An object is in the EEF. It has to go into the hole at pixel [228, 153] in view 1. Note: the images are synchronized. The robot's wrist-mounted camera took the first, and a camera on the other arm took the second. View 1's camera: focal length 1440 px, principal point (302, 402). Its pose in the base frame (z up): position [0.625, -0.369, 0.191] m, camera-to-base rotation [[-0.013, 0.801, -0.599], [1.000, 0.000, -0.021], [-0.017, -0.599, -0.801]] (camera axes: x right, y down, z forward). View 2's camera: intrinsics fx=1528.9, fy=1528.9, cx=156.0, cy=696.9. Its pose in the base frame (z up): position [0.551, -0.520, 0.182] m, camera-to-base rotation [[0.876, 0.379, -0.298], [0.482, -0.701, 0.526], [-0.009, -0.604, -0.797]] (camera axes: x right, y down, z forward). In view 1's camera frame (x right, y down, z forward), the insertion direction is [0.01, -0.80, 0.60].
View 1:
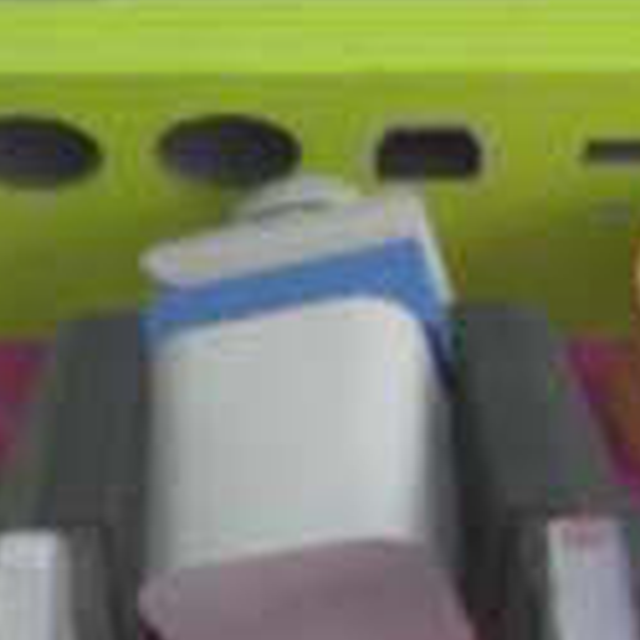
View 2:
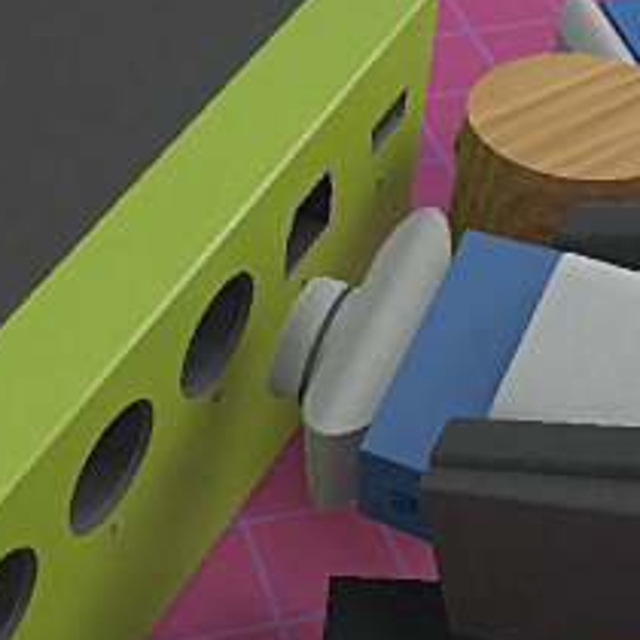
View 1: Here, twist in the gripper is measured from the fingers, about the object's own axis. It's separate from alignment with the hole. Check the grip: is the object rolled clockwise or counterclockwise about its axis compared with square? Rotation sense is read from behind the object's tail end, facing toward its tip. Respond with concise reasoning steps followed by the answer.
Across its tip, its midline runs from (238, 223) to (358, 196)
Square in the fingers, that would run from (234, 212) to (360, 208)
So it's rolled about 16° counterclockwise
So: counterclockwise
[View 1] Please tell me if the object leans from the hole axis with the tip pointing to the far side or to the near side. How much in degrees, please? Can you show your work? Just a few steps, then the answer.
Tip at (297, 210)
50 mm back along its center line: (306, 534)
If it were straight, that would be at (291, 532)
The difference has a component of 2.2 px to the far side
At about 4.7 px/mm, that's 2.2 / 4.7 = 0.5 mm
Its tail end leans asin(0.5 / 50) = 1° that way, so its tip points to the near side
So: 1° to the near side
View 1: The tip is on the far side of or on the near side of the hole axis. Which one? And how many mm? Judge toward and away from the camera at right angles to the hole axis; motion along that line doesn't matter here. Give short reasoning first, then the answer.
View 1: tip at (297, 210), hole at (228, 153)
View 2: tip at (294, 334), hole at (218, 335)
Let g be the gap along the axis, d the offset away from view 1's camera, and s the offset to the right in view 1
s ≈ 9.6 mm
In view 1 it looks 6.7 mm out along the axis: 0.69 g + 0.72 d - 0.03 s = 6.7
In view 2 it looks -3.3 mm across the axis (down is positive): 0.78 d - 0.63 s = -3.3
Solving: g = 6.5 mm, d = 3.5 mm
So: 3.5 mm to the far side
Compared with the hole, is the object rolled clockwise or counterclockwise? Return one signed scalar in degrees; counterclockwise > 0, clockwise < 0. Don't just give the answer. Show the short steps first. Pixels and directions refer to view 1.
Across its tip, its midline runs from (238, 223) to (358, 196)
Matched to the hole, that would run from (234, 212) to (360, 208)
So it's rolled about 16° counterclockwise
So: 16
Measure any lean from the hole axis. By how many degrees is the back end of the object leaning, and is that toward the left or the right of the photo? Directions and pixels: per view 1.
2°, toward the right.
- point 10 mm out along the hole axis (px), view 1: (224, 207)
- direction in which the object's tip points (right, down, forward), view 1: [-0.02, -0.81, 0.59]
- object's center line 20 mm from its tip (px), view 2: (438, 381)
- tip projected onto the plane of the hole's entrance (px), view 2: (250, 319)
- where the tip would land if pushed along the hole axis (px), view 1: (298, 176)
